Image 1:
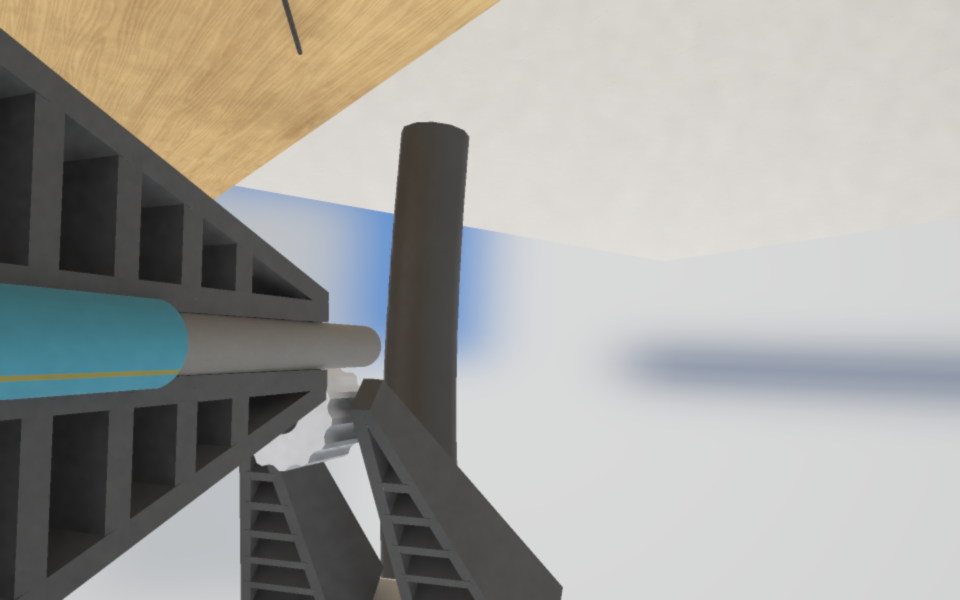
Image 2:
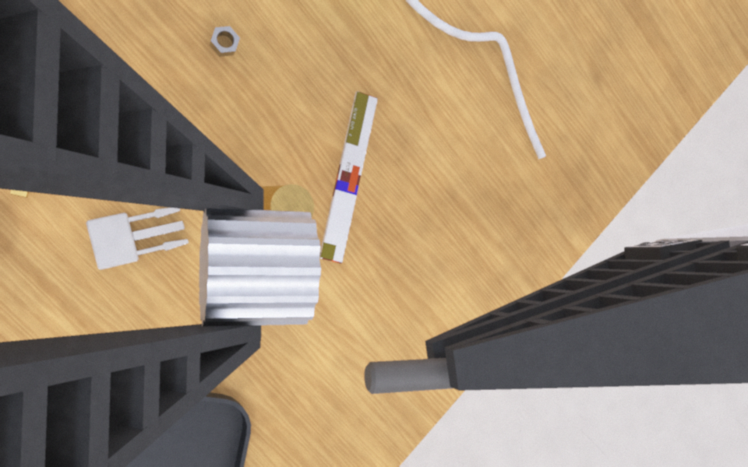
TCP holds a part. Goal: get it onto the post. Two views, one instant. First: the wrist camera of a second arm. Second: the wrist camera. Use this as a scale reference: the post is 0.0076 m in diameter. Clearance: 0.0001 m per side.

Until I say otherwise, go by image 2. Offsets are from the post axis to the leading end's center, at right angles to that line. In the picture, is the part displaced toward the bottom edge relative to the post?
No
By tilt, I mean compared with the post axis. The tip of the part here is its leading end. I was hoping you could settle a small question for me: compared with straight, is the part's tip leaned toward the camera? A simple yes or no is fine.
No
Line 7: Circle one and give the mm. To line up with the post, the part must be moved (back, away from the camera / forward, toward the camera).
Back, away from the camera, 18.3 mm
